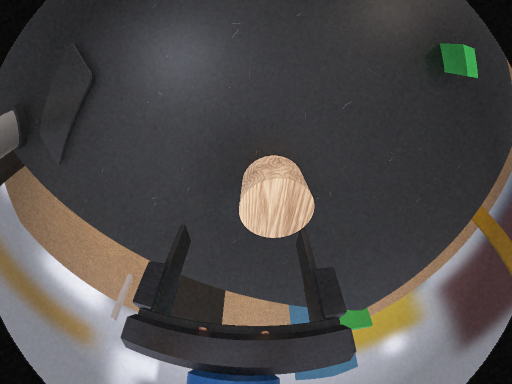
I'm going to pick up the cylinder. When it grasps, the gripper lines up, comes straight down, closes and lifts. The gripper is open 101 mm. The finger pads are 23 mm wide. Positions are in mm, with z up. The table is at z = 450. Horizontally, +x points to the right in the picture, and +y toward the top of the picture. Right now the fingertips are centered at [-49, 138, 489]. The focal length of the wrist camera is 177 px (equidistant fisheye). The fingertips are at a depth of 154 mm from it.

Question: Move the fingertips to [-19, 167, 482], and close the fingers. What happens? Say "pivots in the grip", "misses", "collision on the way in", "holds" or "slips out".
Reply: holds
